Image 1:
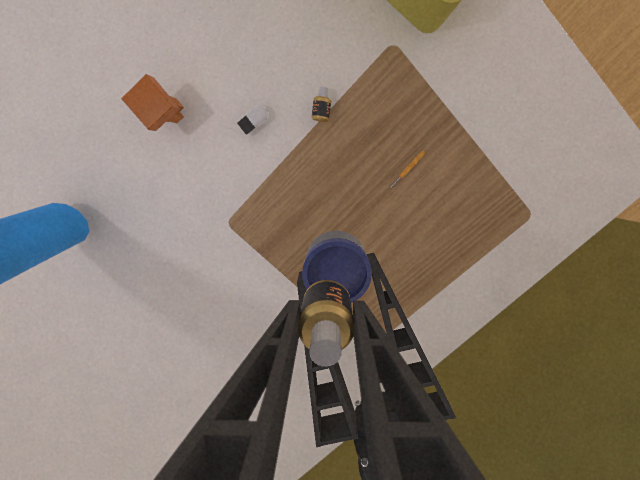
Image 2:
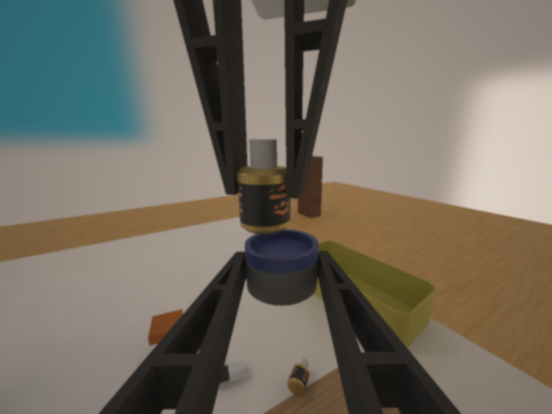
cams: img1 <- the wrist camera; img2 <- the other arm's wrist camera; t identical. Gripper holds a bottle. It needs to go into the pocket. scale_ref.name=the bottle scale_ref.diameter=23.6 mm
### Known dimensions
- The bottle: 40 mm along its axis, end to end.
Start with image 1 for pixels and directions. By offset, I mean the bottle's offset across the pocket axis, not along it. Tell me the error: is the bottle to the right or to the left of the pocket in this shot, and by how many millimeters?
To the left, 5.3 millimeters
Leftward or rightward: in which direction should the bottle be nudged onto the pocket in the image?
Rightward
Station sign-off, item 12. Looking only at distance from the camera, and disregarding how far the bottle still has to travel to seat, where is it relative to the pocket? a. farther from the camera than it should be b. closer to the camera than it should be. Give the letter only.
a
